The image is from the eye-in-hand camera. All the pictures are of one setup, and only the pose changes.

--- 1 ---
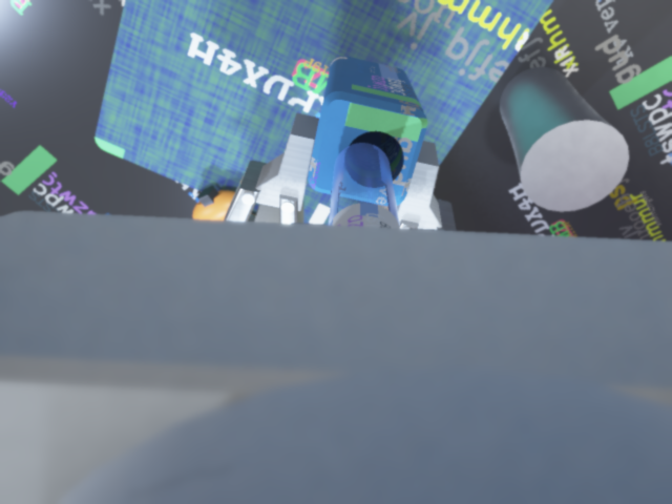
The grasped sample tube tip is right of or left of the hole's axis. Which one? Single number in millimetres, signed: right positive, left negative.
-5
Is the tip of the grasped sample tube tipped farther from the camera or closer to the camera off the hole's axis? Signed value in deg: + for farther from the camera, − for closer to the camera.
0
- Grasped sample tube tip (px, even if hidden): (361, 169)
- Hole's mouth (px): (374, 160)
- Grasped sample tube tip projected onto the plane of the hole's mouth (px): (361, 166)
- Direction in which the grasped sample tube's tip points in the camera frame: [0.03, -0.48, 0.88]

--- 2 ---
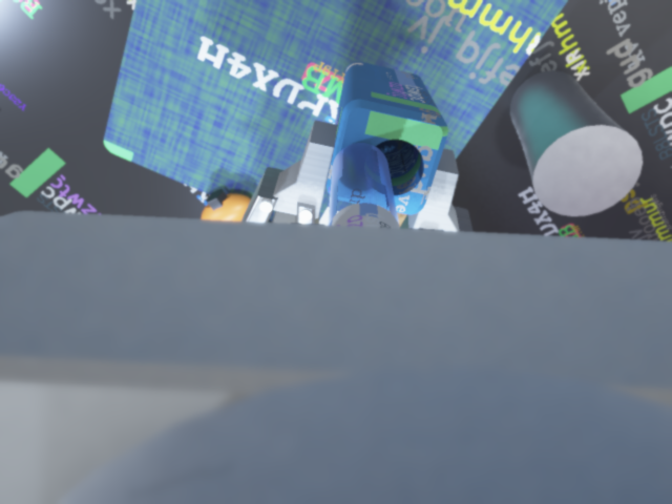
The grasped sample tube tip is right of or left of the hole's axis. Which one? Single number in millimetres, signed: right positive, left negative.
-12
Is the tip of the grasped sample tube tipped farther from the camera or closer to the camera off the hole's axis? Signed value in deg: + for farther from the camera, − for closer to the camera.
0
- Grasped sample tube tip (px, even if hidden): (360, 169)
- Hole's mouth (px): (394, 168)
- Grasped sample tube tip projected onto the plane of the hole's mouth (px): (360, 168)
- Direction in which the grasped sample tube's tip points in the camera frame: [0.02, -0.48, 0.88]

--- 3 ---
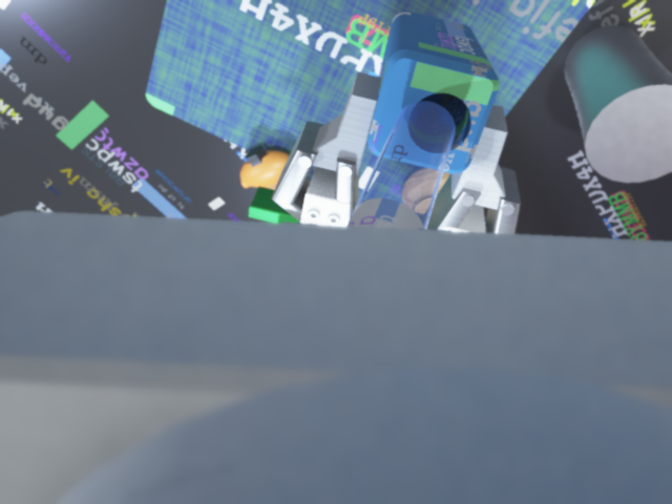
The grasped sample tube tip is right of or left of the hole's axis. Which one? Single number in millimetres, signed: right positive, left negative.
-5
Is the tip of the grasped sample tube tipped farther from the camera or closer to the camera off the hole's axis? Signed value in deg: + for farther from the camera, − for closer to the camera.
-8
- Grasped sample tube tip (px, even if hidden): (425, 127)
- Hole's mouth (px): (439, 124)
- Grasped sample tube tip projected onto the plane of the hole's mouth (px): (425, 122)
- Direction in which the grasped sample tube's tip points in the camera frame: [0.31, -0.66, 0.69]

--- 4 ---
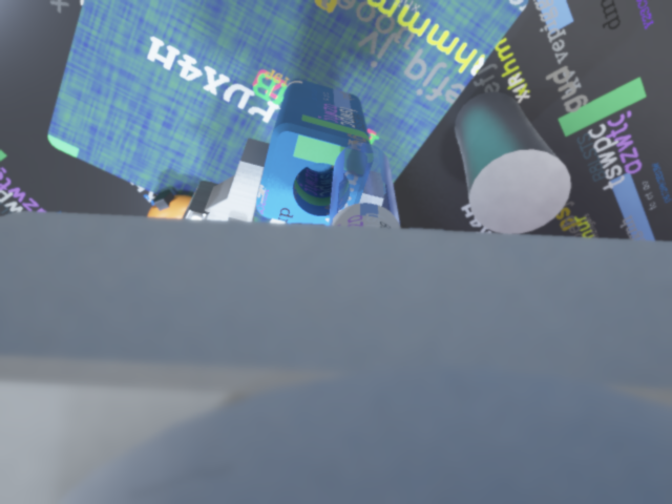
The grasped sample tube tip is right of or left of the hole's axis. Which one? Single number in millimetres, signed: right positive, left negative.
15
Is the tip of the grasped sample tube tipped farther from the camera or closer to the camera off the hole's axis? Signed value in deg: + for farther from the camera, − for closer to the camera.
0
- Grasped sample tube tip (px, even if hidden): (361, 169)
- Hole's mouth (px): (321, 190)
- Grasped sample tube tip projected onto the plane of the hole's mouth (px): (361, 166)
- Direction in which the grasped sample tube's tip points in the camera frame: [0.03, -0.48, 0.88]
